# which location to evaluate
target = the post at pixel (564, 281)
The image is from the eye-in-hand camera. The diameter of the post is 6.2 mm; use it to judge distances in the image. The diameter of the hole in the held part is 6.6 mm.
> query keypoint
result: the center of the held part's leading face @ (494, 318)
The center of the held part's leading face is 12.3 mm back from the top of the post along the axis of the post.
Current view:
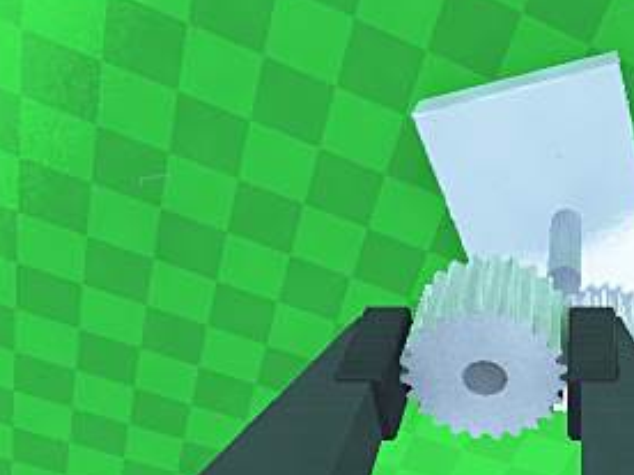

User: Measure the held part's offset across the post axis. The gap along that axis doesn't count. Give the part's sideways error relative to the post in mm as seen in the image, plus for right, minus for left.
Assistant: -11.2 mm
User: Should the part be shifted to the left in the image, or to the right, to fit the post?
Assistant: It should be shifted to the right.
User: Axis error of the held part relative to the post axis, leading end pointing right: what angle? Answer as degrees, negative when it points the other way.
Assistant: 0
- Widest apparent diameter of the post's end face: 34 px
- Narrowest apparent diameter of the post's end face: 29 px
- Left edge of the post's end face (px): (546, 279)
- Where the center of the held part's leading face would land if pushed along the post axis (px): (501, 279)
